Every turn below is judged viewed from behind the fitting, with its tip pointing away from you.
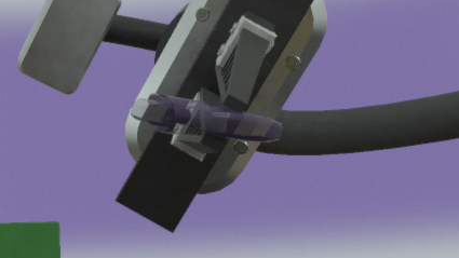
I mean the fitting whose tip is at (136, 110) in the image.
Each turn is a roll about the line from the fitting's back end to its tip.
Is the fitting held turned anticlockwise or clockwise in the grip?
clockwise
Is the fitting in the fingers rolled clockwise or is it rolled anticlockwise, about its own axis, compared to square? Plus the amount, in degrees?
16 degrees clockwise
